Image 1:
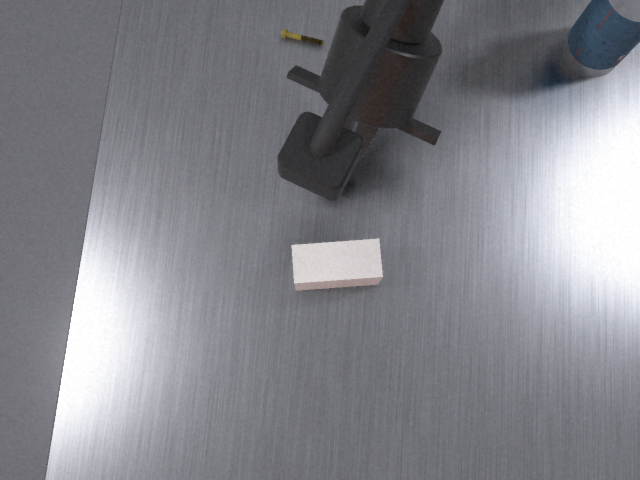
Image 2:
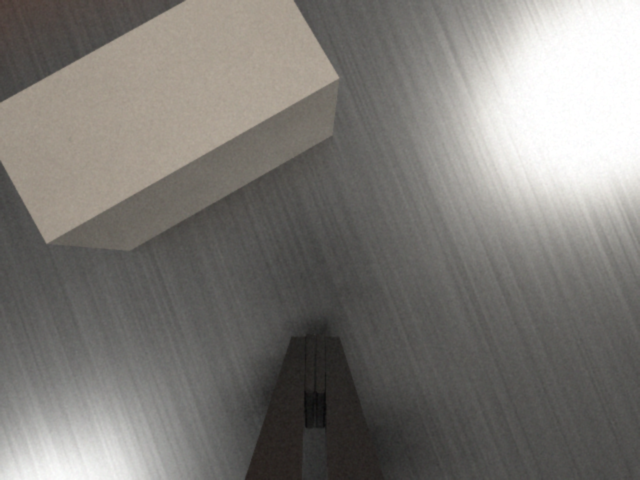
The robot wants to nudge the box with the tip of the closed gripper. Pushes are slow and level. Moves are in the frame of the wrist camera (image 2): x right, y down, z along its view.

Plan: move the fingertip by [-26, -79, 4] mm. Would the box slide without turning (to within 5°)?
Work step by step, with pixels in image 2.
The push goes from [315, 352] to [218, 54].
In image 2, it goes mostly up.
The center of mass is at [187, 127]. Projected to the push's height, it's at [195, 136].
The push's line passes right of the center of mass.
Pushing up, right of the center of mass, turns it counterclockwise.
Answer: No
